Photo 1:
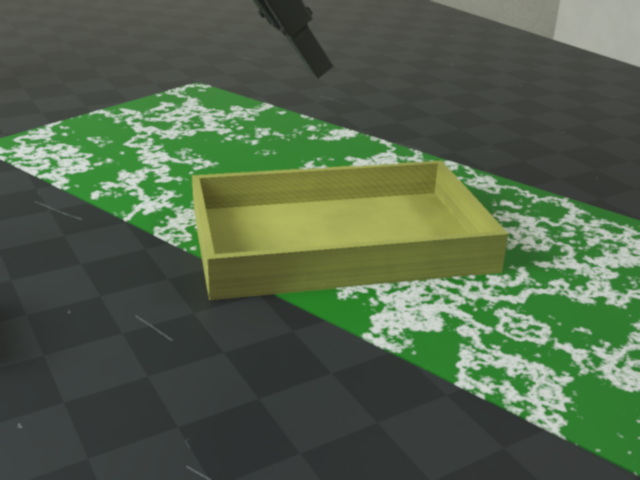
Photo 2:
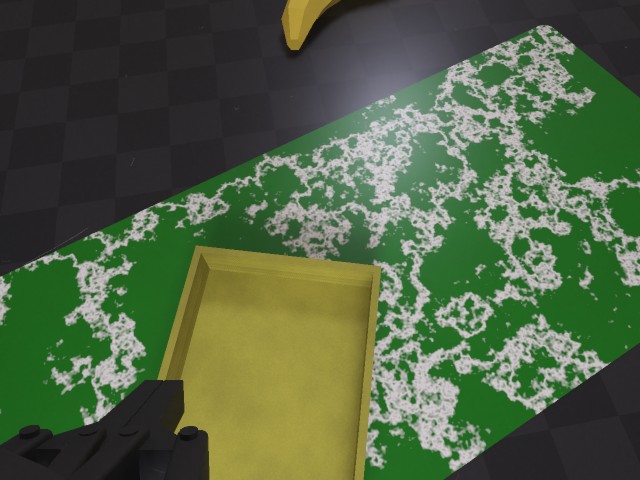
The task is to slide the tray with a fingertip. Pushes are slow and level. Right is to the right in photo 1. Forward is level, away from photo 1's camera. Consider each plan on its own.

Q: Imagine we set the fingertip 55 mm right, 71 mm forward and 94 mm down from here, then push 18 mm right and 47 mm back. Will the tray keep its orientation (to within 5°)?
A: No

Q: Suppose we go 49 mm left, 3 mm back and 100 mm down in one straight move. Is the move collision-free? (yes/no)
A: no

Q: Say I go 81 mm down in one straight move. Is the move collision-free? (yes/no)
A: yes

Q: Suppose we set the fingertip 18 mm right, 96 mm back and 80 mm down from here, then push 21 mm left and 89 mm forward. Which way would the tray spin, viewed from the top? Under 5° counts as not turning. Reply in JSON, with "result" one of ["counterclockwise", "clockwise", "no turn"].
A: {"result": "clockwise"}

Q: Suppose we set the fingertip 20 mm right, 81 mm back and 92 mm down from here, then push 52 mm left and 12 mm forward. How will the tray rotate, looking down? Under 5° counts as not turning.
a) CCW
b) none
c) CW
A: c
